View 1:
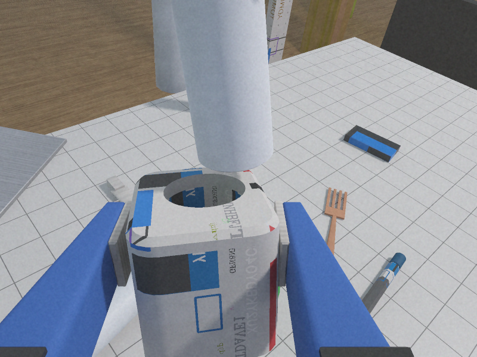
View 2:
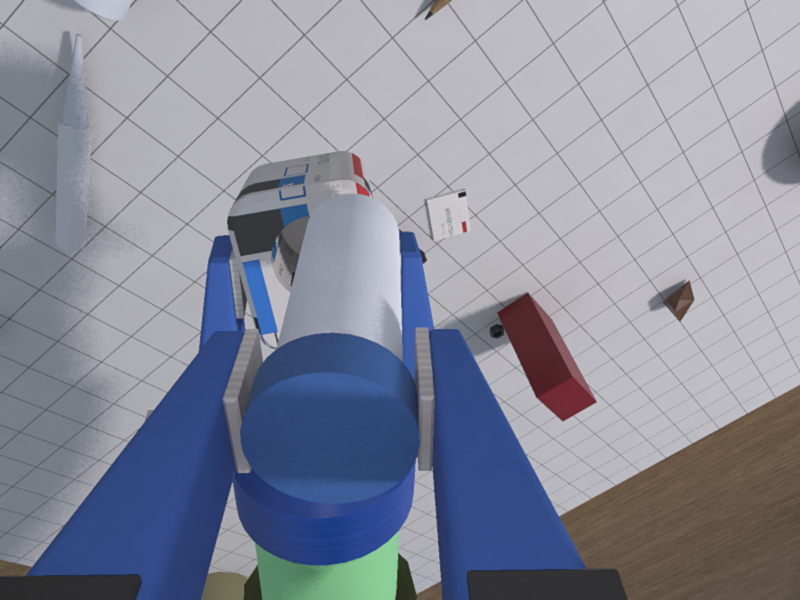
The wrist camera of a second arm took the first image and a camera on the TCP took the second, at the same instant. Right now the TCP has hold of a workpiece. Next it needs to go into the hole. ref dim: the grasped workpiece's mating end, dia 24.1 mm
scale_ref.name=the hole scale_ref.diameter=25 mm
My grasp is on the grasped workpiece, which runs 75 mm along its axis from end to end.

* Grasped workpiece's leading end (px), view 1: (235, 155)
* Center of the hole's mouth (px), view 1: (204, 189)
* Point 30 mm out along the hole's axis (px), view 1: (198, 90)
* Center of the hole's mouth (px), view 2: (317, 259)
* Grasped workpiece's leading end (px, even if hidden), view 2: (352, 235)
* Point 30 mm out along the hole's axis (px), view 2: (313, 303)
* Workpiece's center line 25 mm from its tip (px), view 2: (347, 284)
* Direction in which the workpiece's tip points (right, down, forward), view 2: [-0.01, -0.53, 0.85]
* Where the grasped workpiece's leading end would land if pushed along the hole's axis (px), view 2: (352, 226)
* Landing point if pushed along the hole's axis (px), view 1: (236, 176)
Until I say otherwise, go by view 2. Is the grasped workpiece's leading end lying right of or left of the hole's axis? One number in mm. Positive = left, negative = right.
-9.5
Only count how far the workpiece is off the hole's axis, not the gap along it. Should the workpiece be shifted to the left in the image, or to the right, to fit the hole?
It should be shifted to the left.
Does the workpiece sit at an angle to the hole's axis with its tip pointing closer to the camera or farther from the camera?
Closer
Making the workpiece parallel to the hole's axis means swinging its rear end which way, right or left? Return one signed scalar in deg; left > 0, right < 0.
-4.1
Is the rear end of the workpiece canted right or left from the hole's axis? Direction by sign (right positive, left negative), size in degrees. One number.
-4.1
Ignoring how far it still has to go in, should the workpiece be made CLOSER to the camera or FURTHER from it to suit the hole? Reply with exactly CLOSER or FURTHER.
FURTHER
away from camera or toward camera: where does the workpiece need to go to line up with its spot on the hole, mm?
away from camera, 9.5 mm
